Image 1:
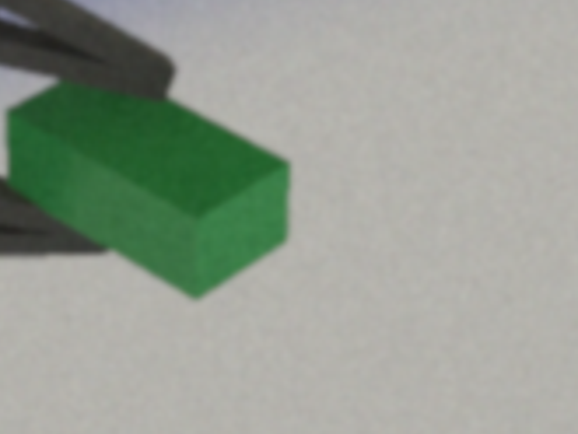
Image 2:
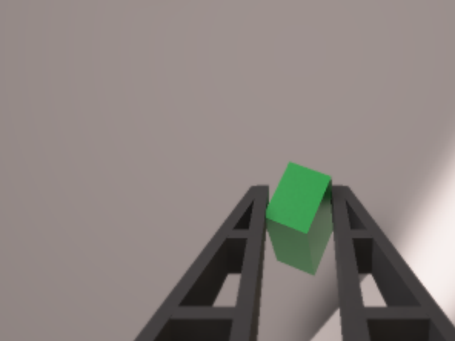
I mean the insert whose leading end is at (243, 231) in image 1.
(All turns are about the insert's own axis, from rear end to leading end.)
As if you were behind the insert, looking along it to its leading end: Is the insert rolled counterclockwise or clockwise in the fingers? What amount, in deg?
Clockwise, 23°
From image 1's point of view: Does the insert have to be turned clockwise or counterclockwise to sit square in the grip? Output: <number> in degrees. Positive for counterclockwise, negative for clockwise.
-23
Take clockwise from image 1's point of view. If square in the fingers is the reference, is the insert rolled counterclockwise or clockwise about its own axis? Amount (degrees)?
Counterclockwise, 23°
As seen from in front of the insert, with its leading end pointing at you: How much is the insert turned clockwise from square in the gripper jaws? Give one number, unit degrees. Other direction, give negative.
-23
